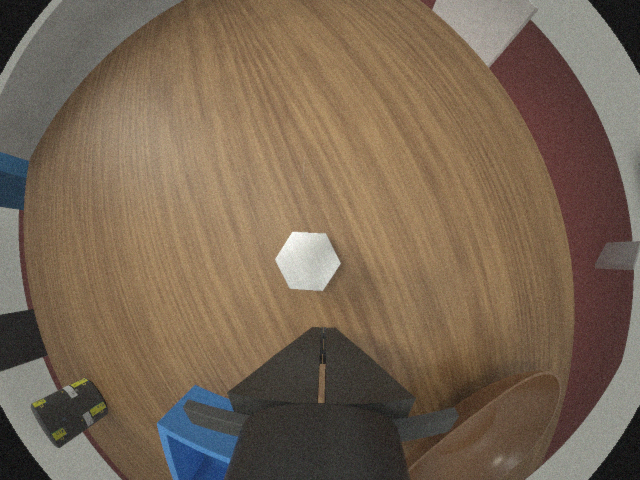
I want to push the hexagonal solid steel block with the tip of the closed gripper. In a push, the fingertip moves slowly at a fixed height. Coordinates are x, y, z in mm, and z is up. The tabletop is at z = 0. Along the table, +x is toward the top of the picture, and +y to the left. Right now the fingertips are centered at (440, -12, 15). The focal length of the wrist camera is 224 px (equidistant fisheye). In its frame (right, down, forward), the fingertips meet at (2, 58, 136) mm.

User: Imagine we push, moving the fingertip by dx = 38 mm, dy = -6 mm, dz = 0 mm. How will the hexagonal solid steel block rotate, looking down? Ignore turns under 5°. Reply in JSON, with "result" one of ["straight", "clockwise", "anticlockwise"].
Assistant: {"result": "anticlockwise"}

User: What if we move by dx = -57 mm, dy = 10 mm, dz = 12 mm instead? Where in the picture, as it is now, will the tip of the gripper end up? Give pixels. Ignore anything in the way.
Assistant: (308, 409)

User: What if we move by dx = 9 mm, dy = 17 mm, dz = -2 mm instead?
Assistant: (297, 315)
